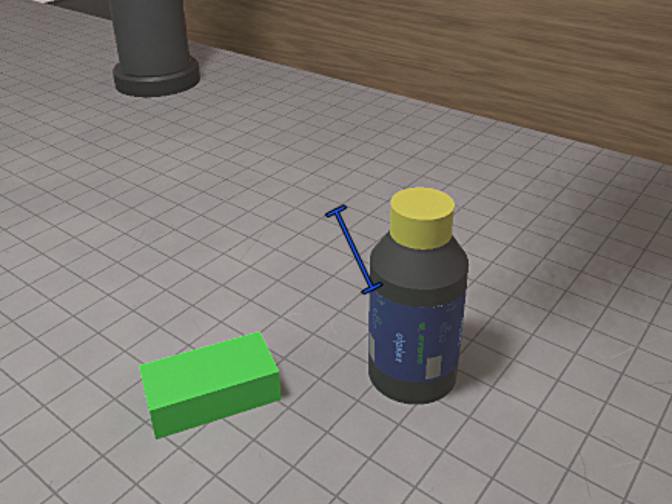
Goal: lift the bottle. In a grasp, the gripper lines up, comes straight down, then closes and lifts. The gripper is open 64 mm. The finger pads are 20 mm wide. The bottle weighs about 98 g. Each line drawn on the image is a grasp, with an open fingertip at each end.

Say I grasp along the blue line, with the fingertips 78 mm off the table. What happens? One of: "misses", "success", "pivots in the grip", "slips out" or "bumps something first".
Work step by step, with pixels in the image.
Open fingertips: (336, 211) and (372, 288)
Way in: clear.
Between the pads: nothing. They close 3 mm to the side of it.
Answer: misses
